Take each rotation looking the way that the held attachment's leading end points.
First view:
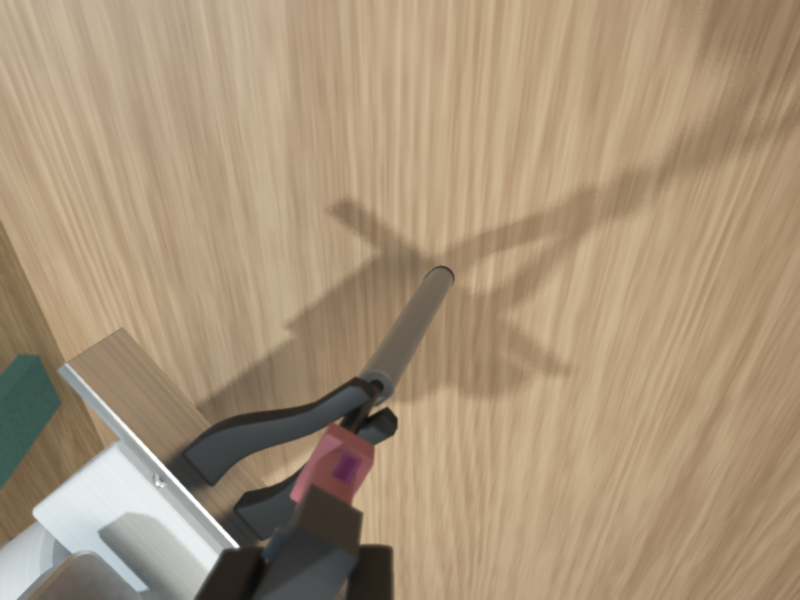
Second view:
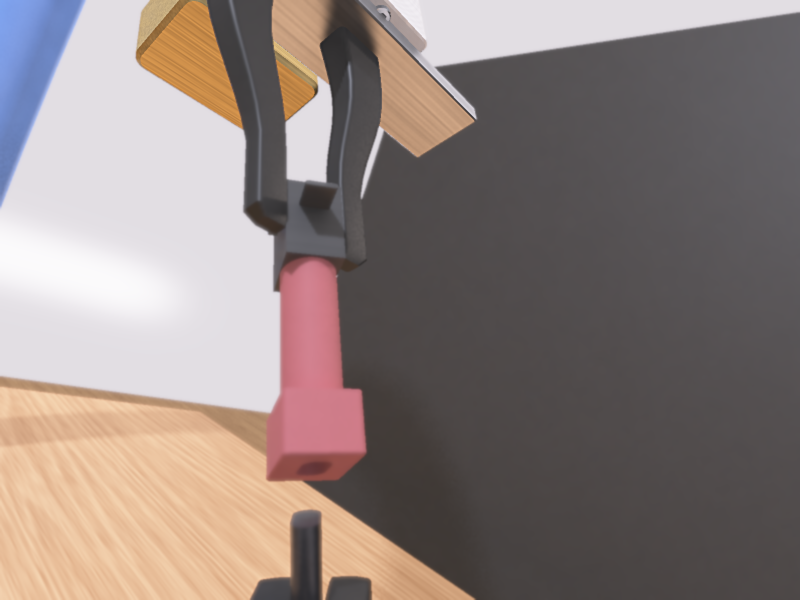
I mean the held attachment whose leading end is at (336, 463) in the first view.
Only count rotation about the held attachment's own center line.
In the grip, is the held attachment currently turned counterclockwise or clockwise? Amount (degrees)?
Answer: clockwise, 31 degrees
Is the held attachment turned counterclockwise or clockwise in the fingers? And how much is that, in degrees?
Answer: clockwise, 31 degrees
